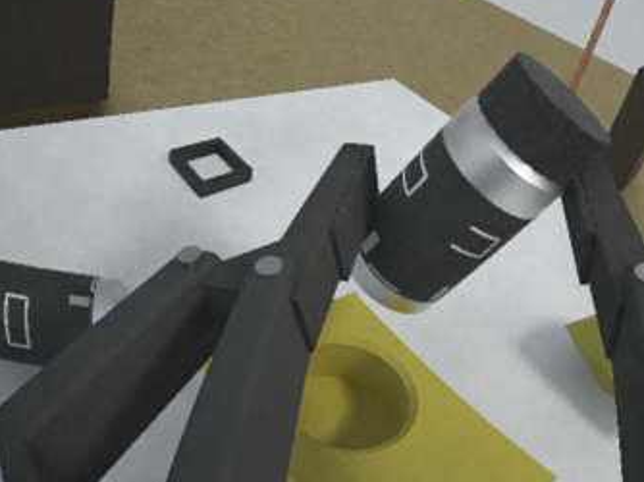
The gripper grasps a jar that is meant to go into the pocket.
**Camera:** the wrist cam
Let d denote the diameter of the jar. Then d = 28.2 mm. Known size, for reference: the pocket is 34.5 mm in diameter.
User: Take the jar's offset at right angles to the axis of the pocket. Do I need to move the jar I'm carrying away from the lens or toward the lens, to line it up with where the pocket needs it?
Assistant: I need to move it toward the lens.
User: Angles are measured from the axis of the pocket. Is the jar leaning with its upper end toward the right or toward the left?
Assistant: Its upper end is leaning toward the right.
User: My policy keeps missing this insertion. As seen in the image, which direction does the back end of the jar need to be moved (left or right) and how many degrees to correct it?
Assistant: Left, 22 degrees
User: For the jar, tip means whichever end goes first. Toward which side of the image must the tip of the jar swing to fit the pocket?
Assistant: Right
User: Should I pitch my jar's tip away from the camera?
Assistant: Yes.
